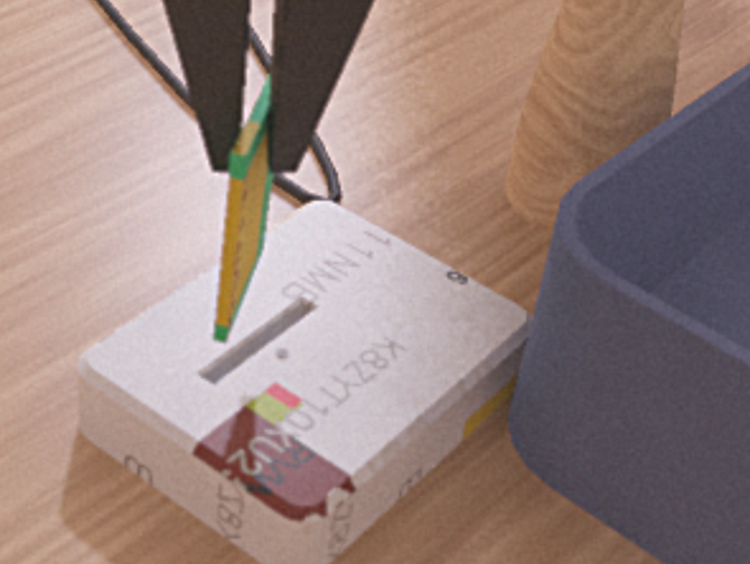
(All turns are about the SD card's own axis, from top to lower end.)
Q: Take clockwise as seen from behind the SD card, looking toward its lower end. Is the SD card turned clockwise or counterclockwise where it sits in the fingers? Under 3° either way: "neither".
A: clockwise

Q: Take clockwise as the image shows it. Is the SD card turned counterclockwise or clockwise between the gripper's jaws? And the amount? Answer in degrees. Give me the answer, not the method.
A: 16° clockwise

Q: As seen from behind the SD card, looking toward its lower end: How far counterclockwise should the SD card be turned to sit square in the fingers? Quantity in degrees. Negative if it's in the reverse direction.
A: +16

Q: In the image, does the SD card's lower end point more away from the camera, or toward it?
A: away

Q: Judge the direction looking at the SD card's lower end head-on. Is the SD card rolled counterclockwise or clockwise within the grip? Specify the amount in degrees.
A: 16° counterclockwise
